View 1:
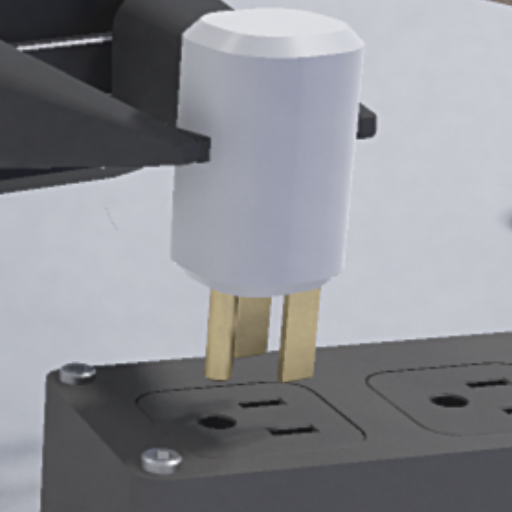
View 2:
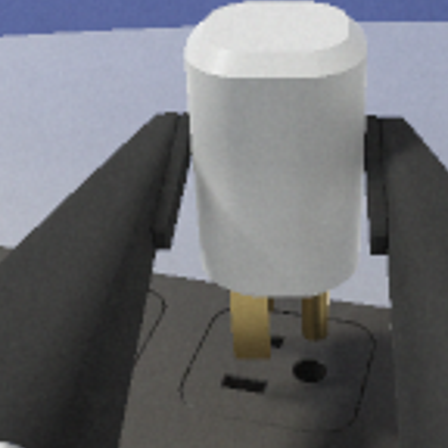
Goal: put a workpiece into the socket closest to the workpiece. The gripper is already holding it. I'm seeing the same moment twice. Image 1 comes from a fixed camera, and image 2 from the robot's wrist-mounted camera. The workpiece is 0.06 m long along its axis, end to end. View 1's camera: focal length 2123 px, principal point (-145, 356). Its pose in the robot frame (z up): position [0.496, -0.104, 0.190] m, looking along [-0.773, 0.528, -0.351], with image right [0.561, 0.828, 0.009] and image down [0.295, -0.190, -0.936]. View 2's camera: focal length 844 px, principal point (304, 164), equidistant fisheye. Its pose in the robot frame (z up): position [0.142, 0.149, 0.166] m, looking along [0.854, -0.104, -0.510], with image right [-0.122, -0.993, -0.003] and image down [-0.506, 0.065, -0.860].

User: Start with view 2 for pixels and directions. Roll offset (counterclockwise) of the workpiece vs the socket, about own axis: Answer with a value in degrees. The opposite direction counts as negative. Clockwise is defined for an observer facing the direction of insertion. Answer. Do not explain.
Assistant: 12
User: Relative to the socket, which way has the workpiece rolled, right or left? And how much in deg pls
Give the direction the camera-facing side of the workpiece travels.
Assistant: right, 12 deg
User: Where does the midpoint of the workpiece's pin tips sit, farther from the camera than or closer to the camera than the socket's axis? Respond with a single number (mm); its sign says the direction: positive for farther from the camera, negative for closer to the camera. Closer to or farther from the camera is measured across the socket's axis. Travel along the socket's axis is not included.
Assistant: -0.5
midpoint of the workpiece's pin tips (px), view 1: (246, 372)
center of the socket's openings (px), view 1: (248, 418)
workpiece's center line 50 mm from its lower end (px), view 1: (269, 81)
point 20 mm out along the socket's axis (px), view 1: (257, 307)
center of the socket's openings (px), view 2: (279, 365)
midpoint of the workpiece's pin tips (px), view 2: (283, 334)
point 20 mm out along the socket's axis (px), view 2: (277, 283)
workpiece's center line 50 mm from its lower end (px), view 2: (277, 83)
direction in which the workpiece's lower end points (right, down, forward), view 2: [0.00, 0.86, 0.51]
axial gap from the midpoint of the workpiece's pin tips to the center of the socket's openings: 8.4 mm
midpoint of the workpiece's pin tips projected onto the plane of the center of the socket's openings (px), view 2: (283, 366)
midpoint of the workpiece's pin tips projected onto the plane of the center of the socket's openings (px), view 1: (243, 418)
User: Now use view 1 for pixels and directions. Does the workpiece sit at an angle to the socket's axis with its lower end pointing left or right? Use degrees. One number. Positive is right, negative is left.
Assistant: 0
